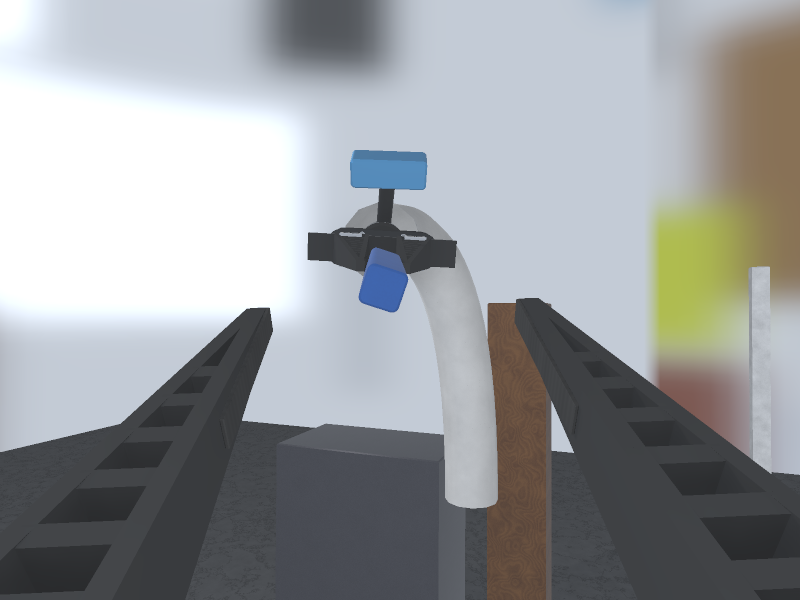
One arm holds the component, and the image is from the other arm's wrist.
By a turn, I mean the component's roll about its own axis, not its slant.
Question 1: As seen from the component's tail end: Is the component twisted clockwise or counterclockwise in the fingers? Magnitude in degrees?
Counterclockwise, 15°

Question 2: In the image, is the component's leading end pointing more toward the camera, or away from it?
Toward

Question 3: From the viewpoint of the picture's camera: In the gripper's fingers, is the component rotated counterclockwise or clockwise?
Clockwise

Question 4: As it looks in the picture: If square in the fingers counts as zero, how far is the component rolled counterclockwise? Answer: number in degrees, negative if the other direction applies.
-15

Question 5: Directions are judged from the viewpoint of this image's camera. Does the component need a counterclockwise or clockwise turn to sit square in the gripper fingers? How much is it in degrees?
Counterclockwise, 15°
